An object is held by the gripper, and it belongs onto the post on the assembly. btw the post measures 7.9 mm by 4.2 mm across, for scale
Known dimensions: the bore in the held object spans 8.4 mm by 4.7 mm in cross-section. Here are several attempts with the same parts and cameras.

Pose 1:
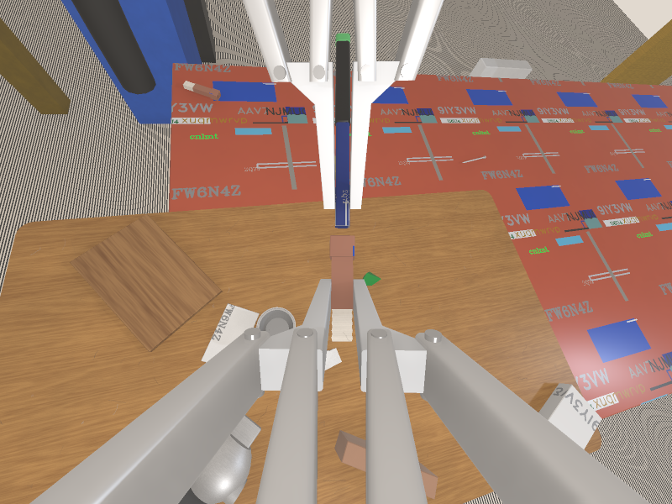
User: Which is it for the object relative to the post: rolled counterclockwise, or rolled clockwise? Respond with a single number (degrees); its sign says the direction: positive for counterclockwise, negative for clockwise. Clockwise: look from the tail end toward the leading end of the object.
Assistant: 0.0

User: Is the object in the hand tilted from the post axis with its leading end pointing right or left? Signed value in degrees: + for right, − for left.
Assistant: 0.0
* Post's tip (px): [342, 226]

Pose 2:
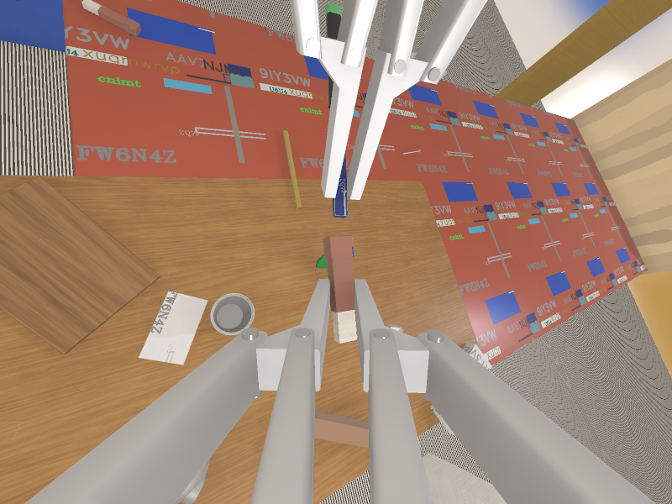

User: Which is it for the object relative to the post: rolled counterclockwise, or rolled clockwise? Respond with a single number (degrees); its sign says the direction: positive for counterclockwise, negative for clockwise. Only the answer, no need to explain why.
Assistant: -9.3

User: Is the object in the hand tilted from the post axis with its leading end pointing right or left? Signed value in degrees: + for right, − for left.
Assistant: -2.6
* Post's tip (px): [340, 216]

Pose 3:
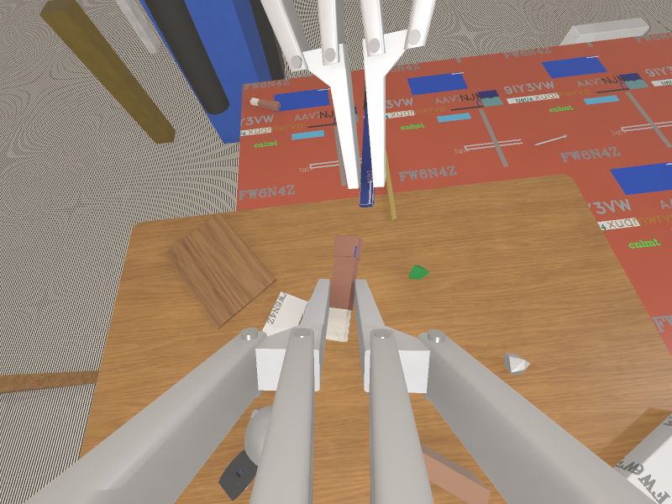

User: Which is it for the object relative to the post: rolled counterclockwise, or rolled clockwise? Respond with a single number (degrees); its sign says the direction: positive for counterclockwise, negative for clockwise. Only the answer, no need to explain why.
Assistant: 6.4

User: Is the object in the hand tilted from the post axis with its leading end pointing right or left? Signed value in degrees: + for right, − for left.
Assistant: 3.9
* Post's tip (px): [366, 205]

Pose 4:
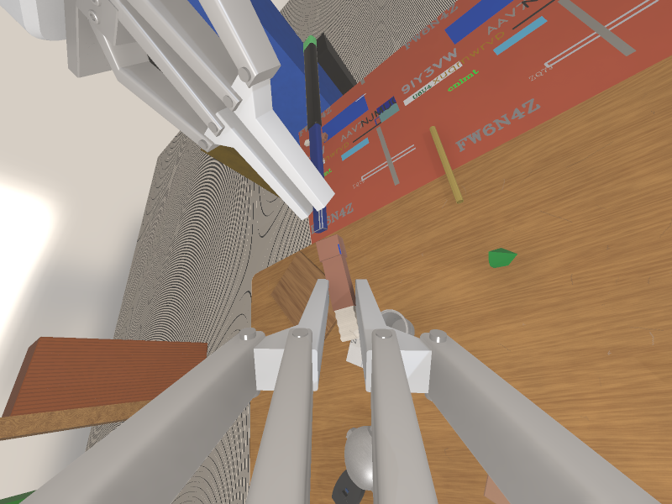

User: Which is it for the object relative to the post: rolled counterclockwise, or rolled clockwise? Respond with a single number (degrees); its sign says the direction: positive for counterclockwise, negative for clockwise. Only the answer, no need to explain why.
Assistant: -25.7

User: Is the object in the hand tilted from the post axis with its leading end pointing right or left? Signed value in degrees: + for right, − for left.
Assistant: -9.0
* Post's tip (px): [320, 230]

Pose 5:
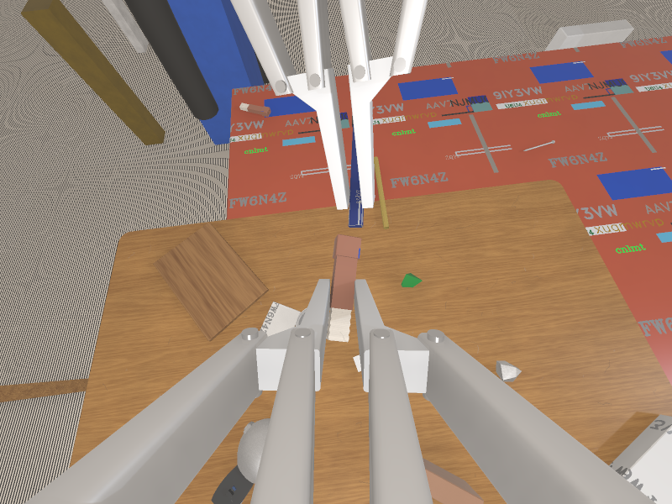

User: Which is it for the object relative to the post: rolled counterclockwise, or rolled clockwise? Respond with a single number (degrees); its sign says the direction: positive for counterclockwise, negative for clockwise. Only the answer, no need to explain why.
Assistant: -24.9

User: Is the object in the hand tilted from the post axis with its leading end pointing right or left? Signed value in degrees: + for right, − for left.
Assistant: 3.2
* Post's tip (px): [355, 226]

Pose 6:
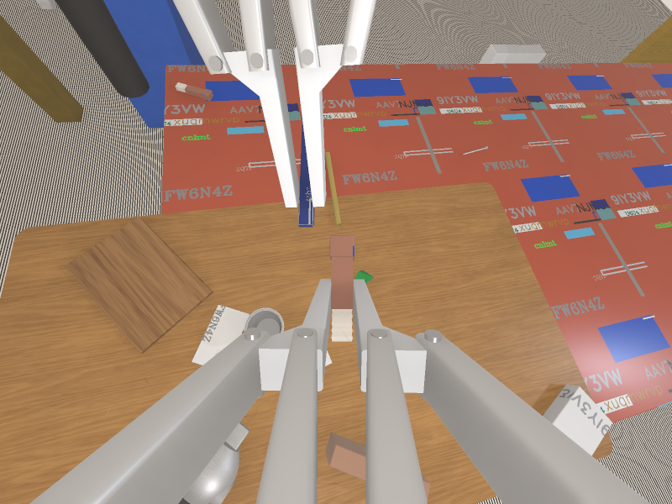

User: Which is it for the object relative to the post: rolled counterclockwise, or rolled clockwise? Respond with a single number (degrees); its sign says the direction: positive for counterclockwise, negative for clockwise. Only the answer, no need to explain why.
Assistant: -2.8

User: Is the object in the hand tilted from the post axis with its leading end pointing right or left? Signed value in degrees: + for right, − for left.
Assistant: 0.5
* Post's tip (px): [306, 225]

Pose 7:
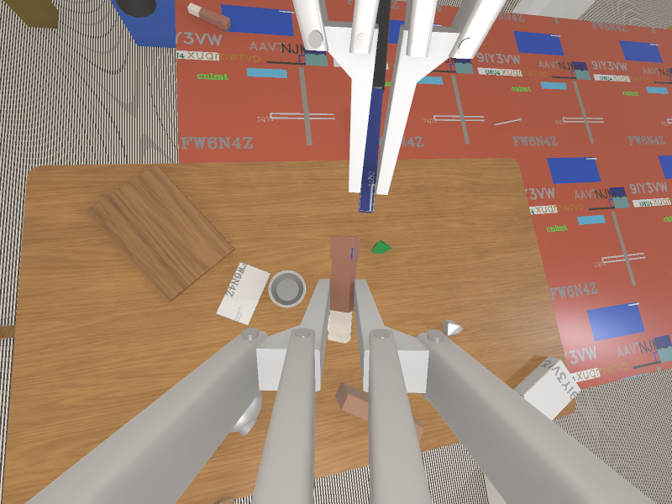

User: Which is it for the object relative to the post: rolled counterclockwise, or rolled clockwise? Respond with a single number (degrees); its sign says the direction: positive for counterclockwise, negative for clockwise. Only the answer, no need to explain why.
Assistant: 23.4

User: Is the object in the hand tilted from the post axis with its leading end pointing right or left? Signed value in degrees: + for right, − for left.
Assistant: -0.9
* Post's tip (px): [365, 211]

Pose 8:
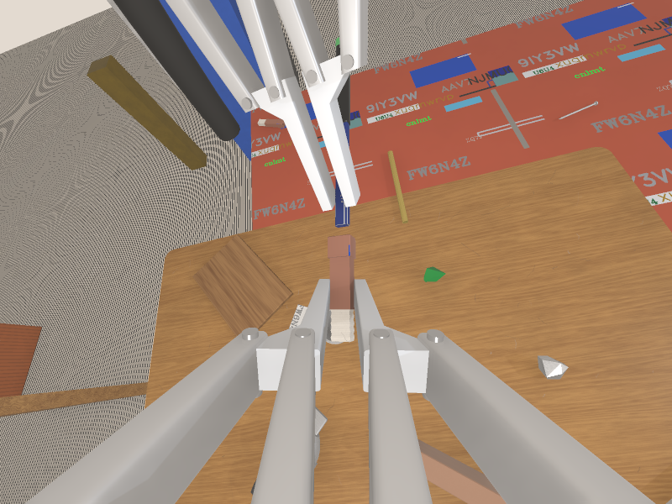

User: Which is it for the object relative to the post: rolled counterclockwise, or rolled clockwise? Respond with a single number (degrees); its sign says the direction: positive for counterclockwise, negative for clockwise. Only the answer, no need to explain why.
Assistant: -1.6

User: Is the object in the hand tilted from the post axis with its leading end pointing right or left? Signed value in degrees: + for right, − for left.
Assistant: -0.9
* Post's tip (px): [342, 225]
